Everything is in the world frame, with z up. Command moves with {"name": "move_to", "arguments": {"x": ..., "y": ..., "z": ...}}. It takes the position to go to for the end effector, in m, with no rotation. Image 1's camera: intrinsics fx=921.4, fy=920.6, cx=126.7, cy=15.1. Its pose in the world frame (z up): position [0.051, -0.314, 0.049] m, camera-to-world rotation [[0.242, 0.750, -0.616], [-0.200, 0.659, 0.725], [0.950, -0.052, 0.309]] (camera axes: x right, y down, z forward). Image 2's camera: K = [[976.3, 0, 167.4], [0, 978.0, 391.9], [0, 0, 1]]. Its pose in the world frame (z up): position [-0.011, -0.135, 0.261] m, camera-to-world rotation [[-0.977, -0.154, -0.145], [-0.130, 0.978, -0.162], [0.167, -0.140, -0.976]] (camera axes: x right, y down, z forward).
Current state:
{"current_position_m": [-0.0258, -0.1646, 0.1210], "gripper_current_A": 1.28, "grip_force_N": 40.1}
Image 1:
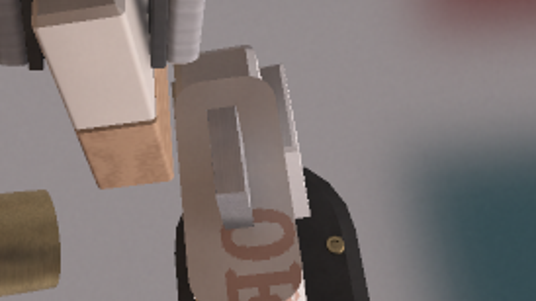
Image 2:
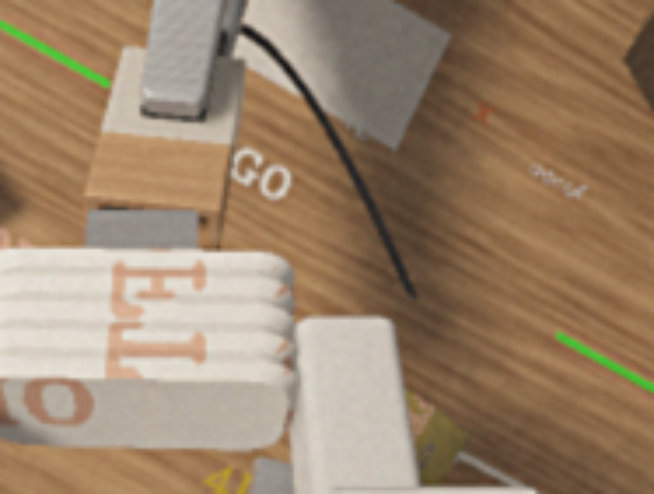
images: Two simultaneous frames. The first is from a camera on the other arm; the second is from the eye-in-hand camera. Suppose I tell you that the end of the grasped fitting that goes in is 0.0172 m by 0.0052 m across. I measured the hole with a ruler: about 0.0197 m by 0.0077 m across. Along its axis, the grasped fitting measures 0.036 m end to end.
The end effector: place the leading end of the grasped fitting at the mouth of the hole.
{"name": "move_to", "arguments": {"x": -0.0292, "y": -0.1700, "z": 0.1040}}
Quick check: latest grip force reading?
40.1 N
